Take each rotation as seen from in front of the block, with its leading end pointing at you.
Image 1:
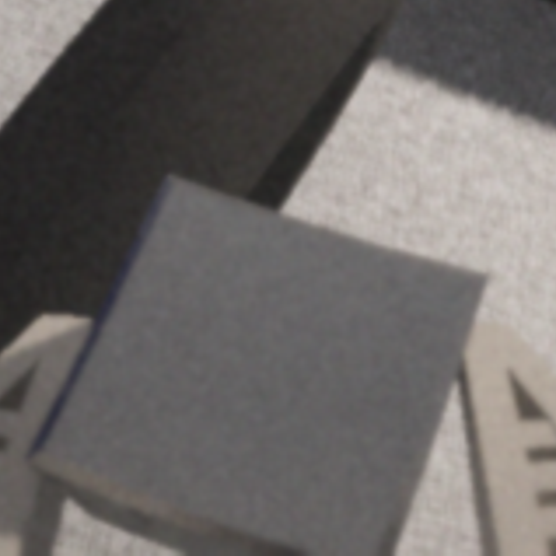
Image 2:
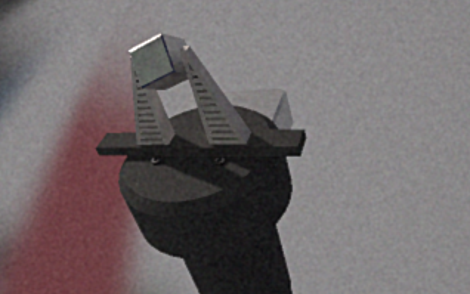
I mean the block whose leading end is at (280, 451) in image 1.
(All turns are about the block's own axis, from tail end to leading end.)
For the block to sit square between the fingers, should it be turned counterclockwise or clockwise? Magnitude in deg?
19 degrees clockwise
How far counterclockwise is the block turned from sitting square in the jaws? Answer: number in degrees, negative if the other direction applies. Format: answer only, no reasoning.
19
